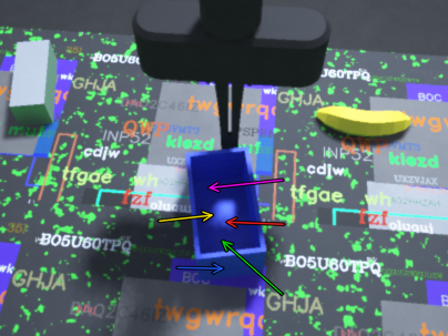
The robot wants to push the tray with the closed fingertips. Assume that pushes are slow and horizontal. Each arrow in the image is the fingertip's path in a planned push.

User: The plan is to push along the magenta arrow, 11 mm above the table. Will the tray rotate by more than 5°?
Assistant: Yes.
